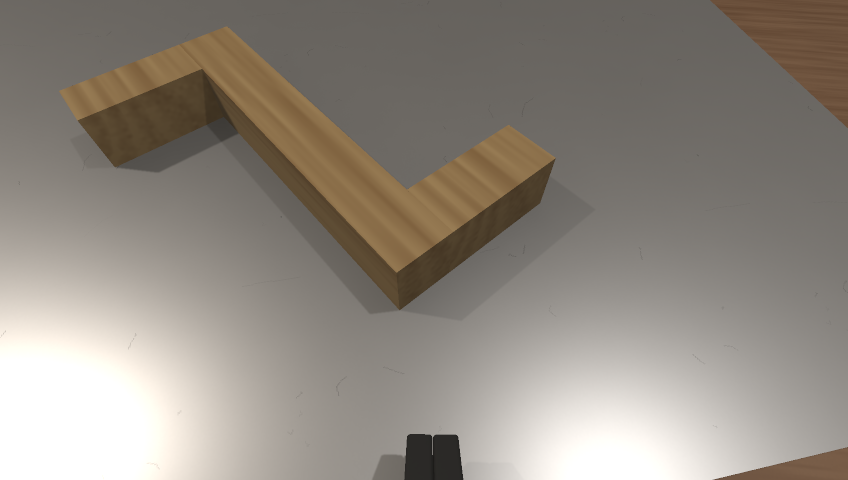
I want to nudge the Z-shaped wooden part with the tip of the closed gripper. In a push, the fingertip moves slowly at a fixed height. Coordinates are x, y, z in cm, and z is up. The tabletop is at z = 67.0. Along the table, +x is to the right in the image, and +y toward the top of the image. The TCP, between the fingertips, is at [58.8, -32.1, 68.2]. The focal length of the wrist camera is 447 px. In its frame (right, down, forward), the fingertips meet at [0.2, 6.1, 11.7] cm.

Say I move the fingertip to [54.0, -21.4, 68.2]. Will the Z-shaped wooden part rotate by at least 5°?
Yes.

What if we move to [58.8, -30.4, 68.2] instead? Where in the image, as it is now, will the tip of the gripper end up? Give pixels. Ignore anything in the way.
[431, 406]

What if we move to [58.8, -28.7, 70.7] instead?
[432, 315]
